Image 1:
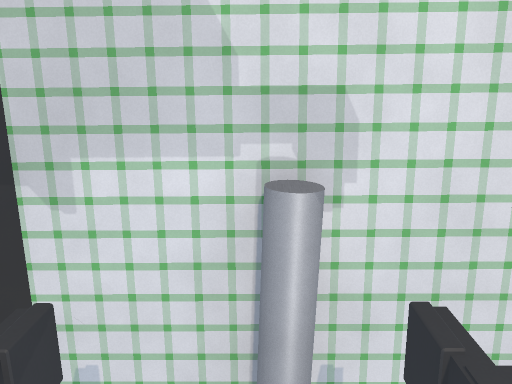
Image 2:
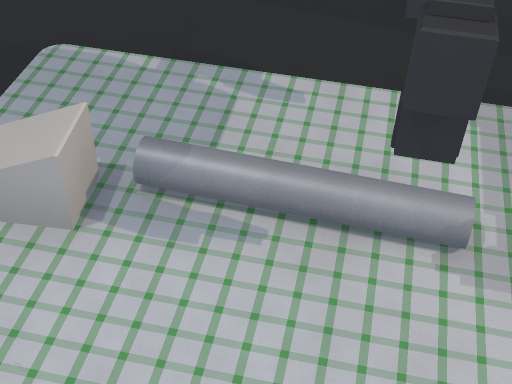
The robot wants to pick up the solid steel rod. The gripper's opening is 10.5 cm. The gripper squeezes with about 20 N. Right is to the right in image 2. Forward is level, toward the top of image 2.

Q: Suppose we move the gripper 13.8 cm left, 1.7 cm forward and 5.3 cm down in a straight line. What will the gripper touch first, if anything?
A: Nothing
